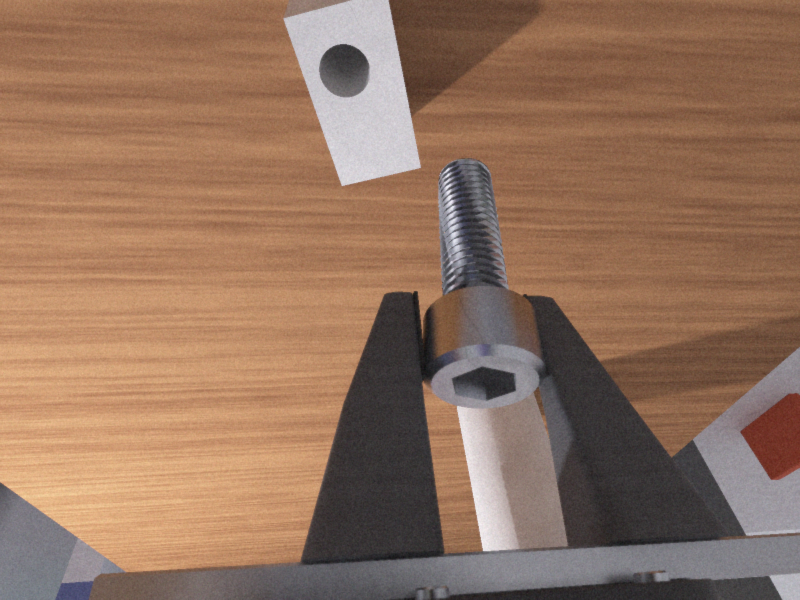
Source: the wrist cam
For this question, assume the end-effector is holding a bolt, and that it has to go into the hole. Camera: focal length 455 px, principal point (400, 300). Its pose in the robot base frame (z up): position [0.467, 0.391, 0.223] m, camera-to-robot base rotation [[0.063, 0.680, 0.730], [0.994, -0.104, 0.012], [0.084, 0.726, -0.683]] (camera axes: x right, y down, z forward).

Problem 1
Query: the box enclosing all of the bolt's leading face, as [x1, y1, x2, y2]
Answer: [439, 158, 488, 198]
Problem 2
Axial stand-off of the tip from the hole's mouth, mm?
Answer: 43.5 mm
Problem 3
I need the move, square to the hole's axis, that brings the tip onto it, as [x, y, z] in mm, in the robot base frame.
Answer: [-17.9, -33.0, 0.0]
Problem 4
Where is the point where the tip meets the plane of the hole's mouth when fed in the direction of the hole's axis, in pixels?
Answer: (442, 114)
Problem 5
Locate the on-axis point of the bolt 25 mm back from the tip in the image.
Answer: (469, 236)
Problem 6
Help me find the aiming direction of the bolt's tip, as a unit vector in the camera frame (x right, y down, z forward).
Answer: [0.03, -0.77, 0.63]
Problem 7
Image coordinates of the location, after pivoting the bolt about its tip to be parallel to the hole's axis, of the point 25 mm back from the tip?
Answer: (481, 231)
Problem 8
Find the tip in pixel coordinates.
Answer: (464, 179)
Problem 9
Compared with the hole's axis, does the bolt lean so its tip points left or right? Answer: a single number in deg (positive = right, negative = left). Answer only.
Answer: 7
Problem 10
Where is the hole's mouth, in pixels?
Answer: (344, 71)
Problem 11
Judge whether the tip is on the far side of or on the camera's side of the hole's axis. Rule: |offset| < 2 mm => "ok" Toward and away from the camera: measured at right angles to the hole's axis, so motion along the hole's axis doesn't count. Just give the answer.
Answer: Far side
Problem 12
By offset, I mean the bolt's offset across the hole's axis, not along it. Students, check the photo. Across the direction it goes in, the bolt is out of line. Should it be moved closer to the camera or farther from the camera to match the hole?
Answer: Closer
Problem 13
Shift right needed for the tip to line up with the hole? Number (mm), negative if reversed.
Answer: -30.6
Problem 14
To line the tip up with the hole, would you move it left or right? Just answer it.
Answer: Left
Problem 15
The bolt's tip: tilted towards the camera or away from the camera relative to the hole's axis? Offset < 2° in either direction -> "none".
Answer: Towards
